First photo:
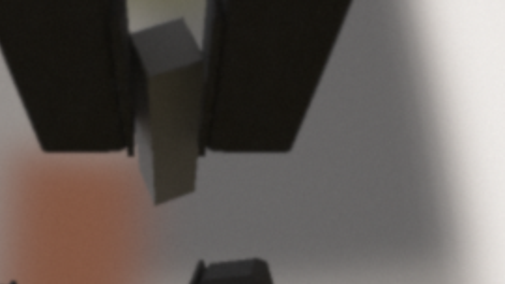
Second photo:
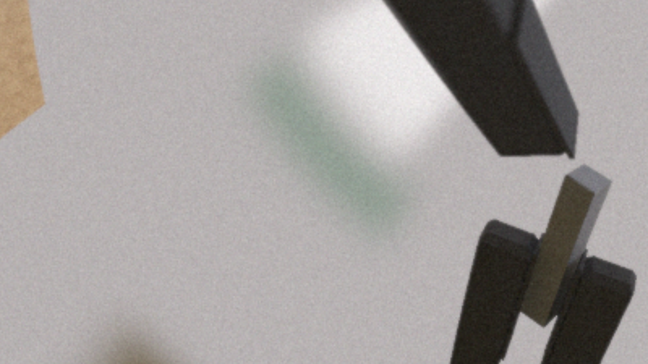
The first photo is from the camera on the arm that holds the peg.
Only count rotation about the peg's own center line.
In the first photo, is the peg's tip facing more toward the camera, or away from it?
Away
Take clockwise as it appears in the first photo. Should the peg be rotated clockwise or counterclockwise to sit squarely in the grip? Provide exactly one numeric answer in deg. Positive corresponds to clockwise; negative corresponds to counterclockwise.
22
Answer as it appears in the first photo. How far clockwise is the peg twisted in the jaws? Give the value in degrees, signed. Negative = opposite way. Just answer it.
-22
